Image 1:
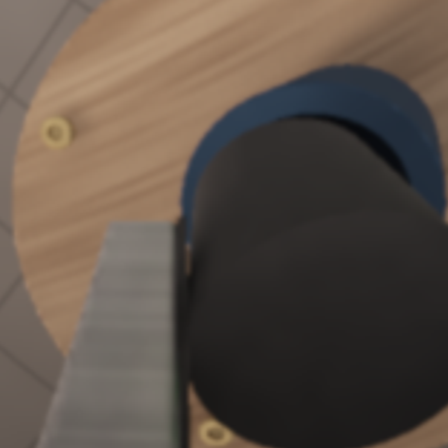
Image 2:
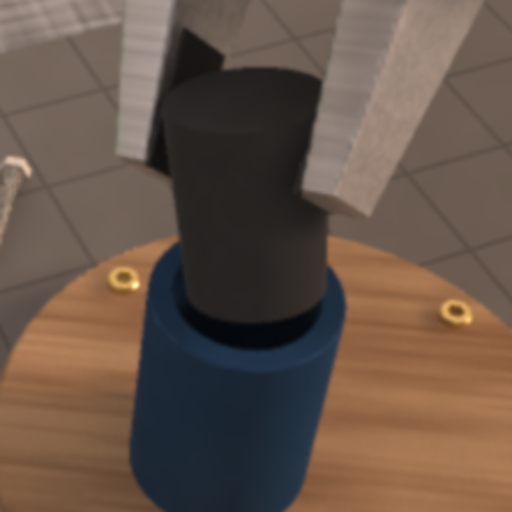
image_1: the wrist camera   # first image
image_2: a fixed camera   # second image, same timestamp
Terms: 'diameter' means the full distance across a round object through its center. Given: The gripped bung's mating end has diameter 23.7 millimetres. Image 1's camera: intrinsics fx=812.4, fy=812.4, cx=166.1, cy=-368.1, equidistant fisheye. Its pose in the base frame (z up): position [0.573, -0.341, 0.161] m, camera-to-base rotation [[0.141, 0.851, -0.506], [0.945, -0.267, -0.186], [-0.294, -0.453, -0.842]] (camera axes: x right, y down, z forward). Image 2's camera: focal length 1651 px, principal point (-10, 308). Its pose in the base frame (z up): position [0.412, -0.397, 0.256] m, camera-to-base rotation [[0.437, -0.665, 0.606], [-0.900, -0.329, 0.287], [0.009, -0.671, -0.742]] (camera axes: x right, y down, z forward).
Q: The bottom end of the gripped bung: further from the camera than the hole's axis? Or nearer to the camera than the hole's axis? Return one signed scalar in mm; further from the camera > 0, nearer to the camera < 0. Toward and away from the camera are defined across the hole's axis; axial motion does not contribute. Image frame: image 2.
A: -2
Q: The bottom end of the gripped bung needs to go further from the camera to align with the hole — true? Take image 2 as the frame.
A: Yes
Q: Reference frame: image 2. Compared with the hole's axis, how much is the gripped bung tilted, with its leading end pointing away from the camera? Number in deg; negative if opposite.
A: -16.2
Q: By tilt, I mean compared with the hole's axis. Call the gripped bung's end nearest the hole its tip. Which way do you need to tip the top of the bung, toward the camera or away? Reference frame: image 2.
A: toward
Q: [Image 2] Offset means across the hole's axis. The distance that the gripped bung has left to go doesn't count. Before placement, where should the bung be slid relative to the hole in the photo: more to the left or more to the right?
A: It should be slid more to the left.
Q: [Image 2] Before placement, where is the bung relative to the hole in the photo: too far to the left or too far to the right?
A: It's too far to the right.
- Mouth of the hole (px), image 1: (310, 207)
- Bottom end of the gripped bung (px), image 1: (290, 204)
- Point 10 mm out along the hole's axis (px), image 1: (298, 226)
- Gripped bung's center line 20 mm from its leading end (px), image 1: (321, 279)
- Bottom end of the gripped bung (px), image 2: (256, 287)
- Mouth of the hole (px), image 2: (247, 294)
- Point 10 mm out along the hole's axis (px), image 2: (254, 251)
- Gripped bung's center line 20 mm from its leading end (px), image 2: (249, 174)
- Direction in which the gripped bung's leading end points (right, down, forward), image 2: [0.13, 0.86, 0.49]
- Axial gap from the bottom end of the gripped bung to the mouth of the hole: 4 mm
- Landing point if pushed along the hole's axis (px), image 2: (253, 304)
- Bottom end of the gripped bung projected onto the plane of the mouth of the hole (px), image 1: (295, 197)
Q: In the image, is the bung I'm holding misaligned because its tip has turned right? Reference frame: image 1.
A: No
